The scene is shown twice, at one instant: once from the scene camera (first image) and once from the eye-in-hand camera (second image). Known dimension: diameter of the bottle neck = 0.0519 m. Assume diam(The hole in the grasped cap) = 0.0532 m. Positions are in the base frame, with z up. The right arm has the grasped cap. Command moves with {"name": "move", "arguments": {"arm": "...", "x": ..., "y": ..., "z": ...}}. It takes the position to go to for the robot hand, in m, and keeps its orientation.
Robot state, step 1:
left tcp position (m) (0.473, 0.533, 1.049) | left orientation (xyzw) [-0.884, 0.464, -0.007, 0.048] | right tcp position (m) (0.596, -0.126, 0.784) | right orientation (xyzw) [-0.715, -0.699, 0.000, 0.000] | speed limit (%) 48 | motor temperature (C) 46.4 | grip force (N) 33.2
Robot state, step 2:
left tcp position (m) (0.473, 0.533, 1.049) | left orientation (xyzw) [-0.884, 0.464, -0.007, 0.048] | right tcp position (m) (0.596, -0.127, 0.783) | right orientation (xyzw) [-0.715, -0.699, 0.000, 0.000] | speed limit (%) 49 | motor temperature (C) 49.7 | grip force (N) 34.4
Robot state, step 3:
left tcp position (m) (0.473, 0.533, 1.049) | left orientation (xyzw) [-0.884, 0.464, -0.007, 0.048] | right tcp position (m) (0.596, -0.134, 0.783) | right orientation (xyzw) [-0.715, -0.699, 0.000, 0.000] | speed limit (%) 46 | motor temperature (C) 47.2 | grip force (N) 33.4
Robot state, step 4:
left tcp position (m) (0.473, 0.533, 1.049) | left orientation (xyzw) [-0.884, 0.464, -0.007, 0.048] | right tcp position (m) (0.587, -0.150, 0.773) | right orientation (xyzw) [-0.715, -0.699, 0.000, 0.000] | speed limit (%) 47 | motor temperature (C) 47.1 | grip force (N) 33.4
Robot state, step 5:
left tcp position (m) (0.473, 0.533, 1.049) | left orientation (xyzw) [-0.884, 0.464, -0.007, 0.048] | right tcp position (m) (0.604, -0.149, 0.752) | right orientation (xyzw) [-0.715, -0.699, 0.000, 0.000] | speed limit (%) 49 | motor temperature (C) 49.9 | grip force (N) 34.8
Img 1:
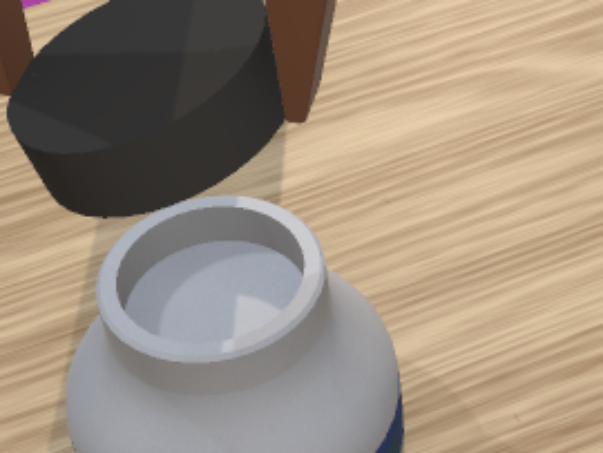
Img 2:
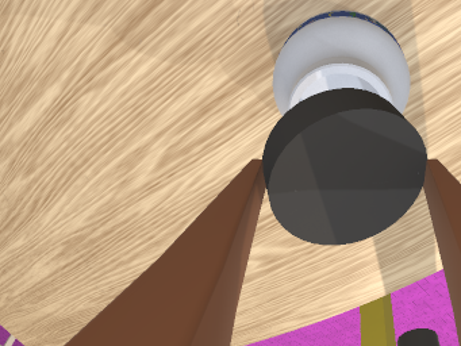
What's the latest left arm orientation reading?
[-0.884, 0.464, -0.007, 0.048]
